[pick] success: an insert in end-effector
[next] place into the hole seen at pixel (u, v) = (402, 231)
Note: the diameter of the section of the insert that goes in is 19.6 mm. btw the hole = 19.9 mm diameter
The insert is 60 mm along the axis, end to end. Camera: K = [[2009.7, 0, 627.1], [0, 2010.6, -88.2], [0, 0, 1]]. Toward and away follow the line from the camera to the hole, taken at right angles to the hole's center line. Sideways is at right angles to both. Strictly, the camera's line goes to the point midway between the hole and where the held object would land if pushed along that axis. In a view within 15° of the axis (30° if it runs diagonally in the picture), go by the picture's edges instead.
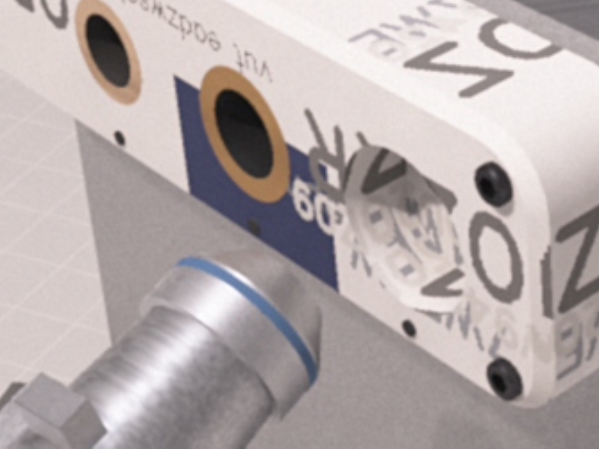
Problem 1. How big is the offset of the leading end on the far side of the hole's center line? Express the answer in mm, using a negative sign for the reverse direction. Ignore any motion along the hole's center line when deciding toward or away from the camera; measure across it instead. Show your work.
Leading end at (278, 286), hole at (402, 231)
Gap along the axis ≈ 8.7 mm
Pushed straight in, it lands at (341, 251)
Its miss has a component of 63.3 px away from the camera
Scale that way ≈ 4.52 px/mm
Offset = 63.3 / 4.52 = 14.0 mm
So: 14.0
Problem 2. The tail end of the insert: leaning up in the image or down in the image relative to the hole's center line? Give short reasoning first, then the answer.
Leading end at (278, 286)
20 mm back along its center line: (152, 425)
If it were straight, that would be at (121, 373)
The difference has a component of 61.0 px down in the image
At about 9.73 px/mm, that's 61.0 / 9.73 = 6.3 mm
Its tail end leans asin(6.3 / 20) = 18° that way, so its leading end points up in the image
So: down
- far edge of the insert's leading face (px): (261, 294)
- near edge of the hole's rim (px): (445, 207)
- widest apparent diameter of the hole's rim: 187 px
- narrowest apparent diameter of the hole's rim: 94 px
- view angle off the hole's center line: 60°
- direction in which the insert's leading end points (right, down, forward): [0.56, -0.62, 0.55]
